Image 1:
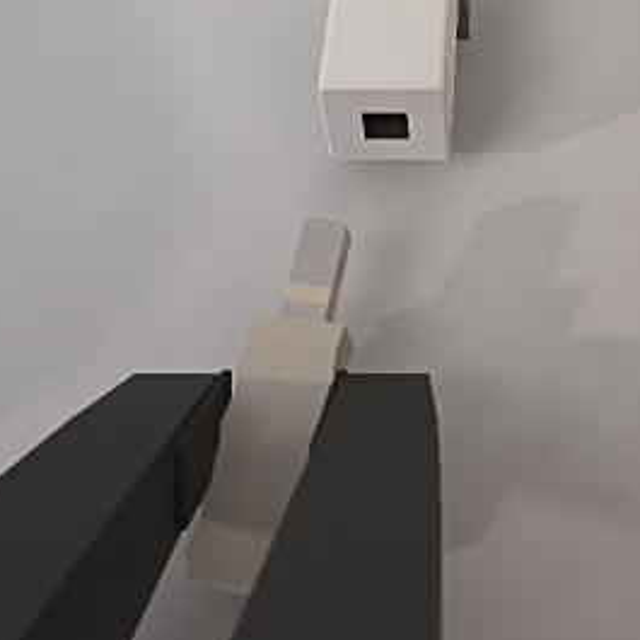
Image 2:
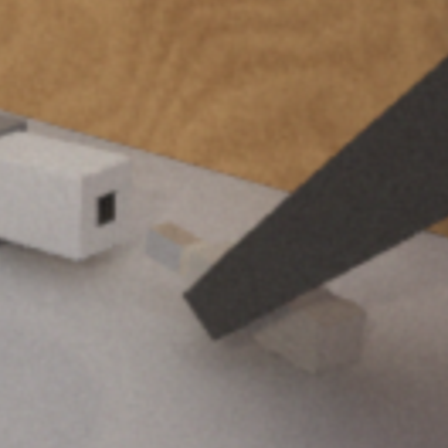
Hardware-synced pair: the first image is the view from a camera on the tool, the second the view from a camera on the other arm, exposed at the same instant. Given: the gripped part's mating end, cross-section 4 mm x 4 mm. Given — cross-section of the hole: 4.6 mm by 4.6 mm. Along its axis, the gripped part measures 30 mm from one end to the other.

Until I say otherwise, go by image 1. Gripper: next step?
Swing the gripped part's rear end 7° right and 11° to the near side, pivoting on its tip. Shift the gripped part 0.004 m right and 0.001 m to the near side. Then guide it straight in.
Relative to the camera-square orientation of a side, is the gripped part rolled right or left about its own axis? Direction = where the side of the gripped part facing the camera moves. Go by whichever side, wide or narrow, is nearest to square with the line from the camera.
left
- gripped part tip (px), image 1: (329, 226)
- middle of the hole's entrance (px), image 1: (385, 125)
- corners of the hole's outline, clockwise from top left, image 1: (361, 112), (406, 112), (409, 139), (365, 139)
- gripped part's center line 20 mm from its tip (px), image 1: (273, 454)
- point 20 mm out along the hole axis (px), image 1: (367, 313)
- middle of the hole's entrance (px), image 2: (106, 208)
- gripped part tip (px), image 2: (155, 237)
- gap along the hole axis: 0.011 m
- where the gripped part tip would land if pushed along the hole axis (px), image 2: (86, 218)
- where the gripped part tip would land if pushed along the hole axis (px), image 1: (341, 127)
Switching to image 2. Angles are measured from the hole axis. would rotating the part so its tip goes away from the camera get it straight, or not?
no
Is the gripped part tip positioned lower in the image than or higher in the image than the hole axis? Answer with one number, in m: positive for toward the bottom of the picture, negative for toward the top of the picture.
0.002
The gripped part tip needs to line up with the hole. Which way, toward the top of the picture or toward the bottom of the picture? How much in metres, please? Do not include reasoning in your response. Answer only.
0.002 m up
